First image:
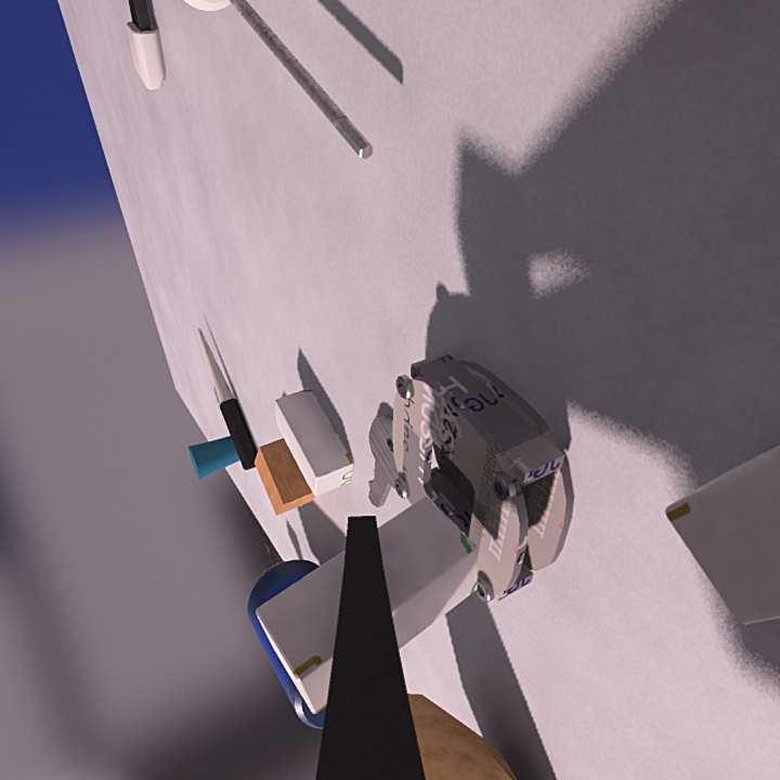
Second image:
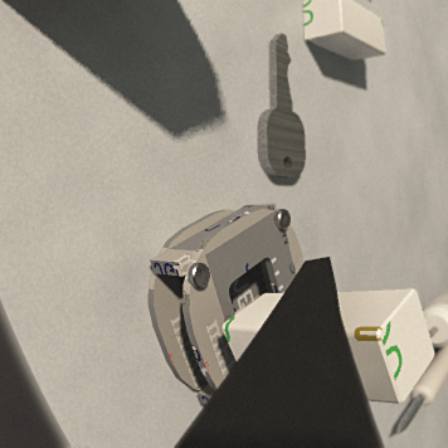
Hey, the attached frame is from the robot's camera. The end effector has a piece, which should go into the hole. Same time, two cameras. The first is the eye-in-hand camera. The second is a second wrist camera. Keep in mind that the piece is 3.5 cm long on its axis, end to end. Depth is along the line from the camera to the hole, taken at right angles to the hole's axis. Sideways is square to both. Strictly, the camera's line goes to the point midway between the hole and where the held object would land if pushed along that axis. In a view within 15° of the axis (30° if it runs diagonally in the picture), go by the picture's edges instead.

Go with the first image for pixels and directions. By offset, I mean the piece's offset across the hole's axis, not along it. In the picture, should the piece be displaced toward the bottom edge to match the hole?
No
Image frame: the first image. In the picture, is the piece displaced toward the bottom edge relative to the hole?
Yes
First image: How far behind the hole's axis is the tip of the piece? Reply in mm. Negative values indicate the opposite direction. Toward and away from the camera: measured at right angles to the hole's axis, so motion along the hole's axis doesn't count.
-7.6
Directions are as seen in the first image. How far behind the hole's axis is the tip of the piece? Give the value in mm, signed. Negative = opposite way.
-7.6
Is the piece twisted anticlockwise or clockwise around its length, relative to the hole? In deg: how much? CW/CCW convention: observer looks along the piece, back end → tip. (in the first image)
0°
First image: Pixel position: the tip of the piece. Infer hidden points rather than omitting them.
(451, 542)
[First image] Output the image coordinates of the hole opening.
(446, 488)
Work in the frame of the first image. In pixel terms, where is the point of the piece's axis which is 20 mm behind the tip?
(360, 607)
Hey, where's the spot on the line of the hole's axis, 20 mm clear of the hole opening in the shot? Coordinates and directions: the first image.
(358, 528)
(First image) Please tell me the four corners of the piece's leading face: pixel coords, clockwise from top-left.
(426, 496), (477, 546), (477, 587), (430, 538)
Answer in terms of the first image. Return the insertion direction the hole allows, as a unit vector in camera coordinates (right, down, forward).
[0.86, -0.31, 0.40]
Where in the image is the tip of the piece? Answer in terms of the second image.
(256, 338)
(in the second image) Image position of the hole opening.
(258, 302)
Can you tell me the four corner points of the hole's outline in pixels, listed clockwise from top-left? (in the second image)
(226, 286), (269, 254), (285, 315), (247, 351)
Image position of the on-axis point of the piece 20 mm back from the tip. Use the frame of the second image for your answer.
(336, 343)
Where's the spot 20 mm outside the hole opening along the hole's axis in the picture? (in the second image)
(336, 308)
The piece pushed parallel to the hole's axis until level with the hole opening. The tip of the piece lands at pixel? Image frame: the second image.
(228, 334)
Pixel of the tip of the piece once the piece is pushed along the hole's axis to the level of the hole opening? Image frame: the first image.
(484, 525)
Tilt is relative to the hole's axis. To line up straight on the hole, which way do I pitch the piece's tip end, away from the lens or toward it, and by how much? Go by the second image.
Toward the lens, 8°
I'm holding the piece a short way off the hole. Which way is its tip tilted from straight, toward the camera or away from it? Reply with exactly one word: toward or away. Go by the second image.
away
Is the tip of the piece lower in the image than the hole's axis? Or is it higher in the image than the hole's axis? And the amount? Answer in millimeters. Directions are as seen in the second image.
7.8 mm lower
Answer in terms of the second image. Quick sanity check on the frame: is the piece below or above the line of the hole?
Below
